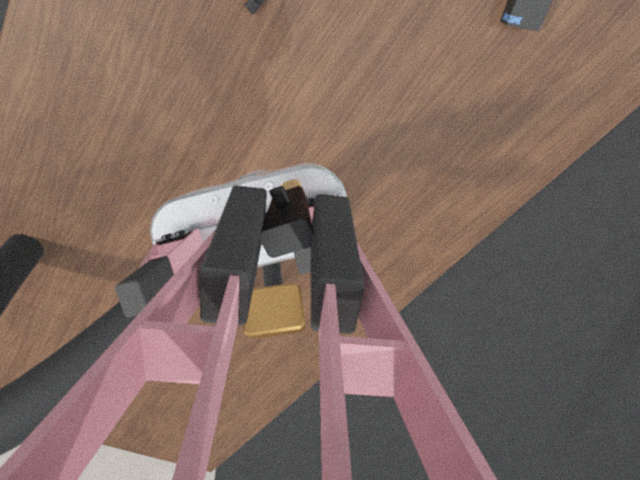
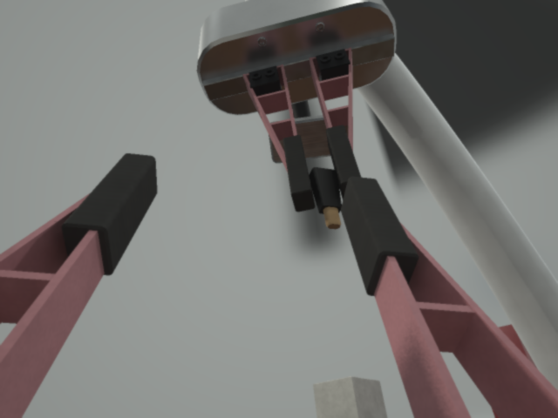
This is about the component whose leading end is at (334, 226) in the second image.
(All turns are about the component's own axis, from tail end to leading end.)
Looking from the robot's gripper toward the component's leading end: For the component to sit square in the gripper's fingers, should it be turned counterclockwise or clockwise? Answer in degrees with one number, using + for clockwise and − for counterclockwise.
+27
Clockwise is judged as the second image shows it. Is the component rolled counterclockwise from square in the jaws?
No
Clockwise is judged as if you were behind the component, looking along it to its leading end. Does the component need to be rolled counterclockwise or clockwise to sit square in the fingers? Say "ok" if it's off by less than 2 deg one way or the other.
Clockwise
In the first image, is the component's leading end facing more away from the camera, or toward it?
Away
